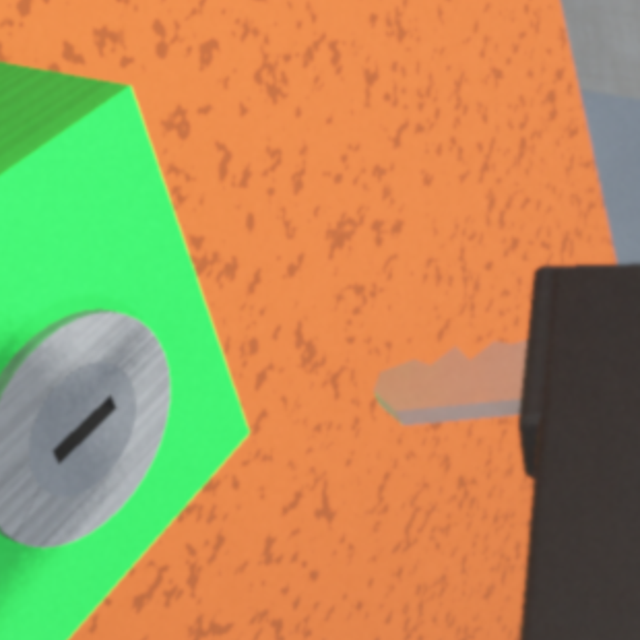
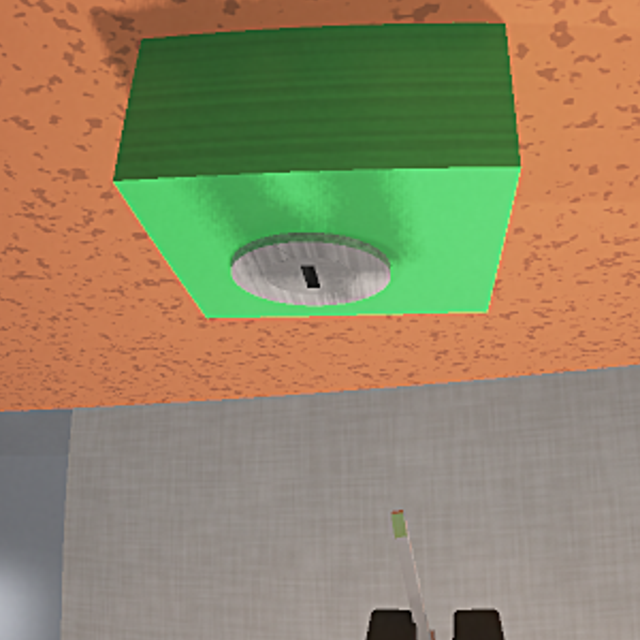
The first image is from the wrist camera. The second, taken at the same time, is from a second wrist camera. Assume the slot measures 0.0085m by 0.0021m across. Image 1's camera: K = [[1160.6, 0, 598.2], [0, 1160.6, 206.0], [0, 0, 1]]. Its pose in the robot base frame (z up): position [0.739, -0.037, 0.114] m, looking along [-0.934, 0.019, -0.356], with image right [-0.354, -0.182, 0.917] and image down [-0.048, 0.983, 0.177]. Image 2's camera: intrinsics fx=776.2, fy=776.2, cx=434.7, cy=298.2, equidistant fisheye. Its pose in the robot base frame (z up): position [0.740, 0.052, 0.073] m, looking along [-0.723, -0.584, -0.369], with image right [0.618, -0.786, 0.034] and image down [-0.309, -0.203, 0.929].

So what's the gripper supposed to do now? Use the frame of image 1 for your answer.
Tilt the gripped key's rear end 19° toward the bottom of the picture, pivoting on its tip. Move the gripped key 11.6 mm toward the bottom of the picture and 7.1 mm away from the viewer. Then push it straight in.
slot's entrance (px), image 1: (85, 428)
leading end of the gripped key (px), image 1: (380, 388)
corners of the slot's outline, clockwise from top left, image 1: (51, 450), (110, 394), (116, 408), (58, 464)
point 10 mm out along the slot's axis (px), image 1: (159, 452)
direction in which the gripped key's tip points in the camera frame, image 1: [-0.96, 0.13, 0.23]
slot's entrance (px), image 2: (310, 276)
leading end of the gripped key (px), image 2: (397, 512)
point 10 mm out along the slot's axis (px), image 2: (309, 337)
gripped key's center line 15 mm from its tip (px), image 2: (417, 606)
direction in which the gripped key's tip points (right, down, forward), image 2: [-0.20, -0.98, 0.08]
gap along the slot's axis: 35.8 mm
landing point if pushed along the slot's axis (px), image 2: (392, 287)
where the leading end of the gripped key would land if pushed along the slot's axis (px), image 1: (81, 306)

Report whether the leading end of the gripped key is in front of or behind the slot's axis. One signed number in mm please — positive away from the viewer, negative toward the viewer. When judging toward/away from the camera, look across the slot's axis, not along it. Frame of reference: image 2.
4.1

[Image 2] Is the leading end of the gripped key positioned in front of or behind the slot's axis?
behind

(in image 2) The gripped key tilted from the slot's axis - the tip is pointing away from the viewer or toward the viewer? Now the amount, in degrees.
toward, 16°

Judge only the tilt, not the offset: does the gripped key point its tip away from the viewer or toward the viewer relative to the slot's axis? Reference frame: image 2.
toward
